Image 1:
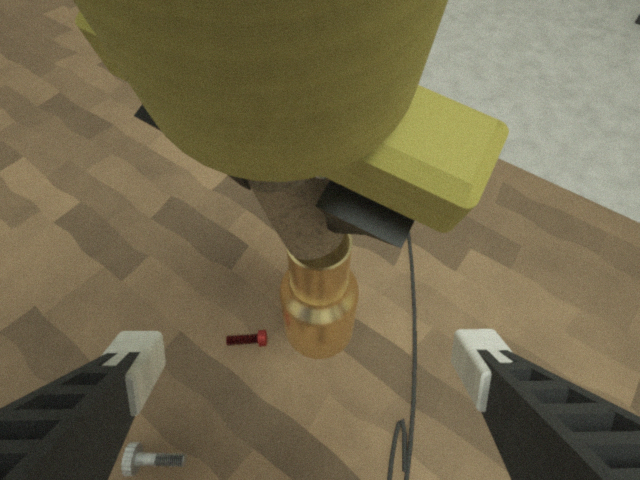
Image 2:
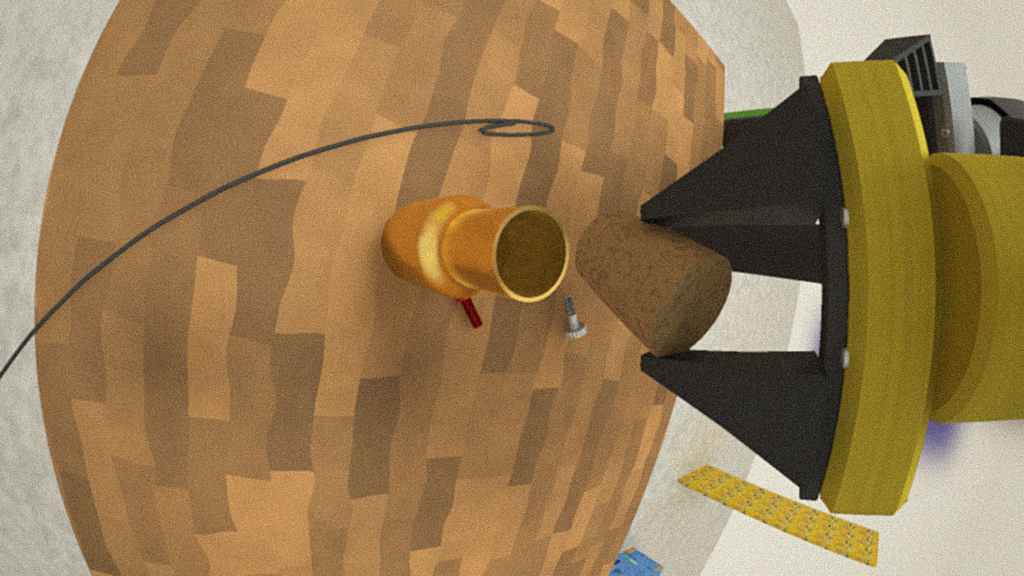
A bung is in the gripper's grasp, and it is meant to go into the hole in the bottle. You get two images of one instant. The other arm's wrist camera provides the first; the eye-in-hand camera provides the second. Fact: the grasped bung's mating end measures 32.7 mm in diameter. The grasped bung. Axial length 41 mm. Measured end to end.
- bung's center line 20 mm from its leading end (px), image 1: x=302, y=206
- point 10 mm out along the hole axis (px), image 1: x=319, y=231
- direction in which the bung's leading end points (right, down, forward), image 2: [-0.42, -0.49, 0.76]
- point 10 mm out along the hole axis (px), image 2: x=550, y=256
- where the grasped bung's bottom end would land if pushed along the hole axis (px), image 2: x=561, y=244
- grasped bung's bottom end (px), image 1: x=315, y=238
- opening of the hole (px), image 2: x=533, y=254
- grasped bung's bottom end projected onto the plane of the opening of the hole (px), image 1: x=315, y=264

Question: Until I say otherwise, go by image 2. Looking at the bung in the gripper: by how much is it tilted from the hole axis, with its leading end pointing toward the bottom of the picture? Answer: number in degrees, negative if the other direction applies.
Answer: -21

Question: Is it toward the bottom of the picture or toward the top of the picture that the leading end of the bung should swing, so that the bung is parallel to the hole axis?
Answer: down

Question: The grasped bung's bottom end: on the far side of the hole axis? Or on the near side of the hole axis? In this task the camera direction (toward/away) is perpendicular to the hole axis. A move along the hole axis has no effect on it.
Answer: far side

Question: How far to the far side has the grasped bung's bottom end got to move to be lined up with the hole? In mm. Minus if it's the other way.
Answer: -13.8
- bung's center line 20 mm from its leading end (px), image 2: x=646, y=274

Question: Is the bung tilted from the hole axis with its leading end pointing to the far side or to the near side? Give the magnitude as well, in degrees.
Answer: 5° to the far side
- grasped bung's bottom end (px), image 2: x=608, y=247
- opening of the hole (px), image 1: x=319, y=241
